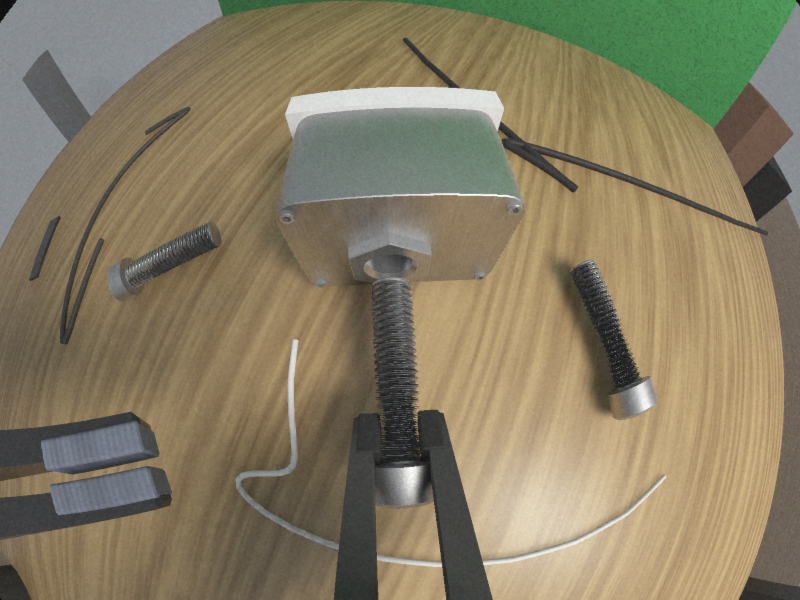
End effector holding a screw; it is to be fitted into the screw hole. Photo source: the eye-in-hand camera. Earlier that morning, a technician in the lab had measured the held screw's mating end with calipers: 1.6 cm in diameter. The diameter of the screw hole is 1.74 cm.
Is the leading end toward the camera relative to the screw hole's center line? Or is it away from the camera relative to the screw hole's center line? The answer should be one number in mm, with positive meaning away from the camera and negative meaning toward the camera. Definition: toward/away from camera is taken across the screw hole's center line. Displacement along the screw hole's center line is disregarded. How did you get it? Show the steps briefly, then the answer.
Leading end at (391, 285), screw hole at (390, 268)
Gap along the axis ≈ 7.6 mm
Pushed straight in, it lands at (390, 267)
Its miss has a component of 0.1 px toward the camera
Scale that way ≈ 1.18 px/mm
Offset = 0.1 / 1.18 = 0.1 mm
Final answer: -0.1

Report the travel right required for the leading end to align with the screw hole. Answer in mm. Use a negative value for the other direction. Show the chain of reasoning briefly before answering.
Leading end at (391, 285), screw hole at (390, 268)
Gap along the axis ≈ 7.6 mm
Pushed straight in, it lands at (390, 267)
Its miss has a component of 0.1 px right
Scale that way ≈ 2.52 px/mm
Offset = 0.1 / 2.52 = 0.0 mm
Final answer: 0.0
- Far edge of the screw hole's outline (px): (390, 277)
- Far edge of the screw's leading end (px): (391, 292)
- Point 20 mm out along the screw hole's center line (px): (392, 315)
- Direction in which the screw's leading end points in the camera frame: [-0.07, -0.94, 0.34]
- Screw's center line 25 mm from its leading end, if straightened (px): (394, 348)
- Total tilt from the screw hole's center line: 0°
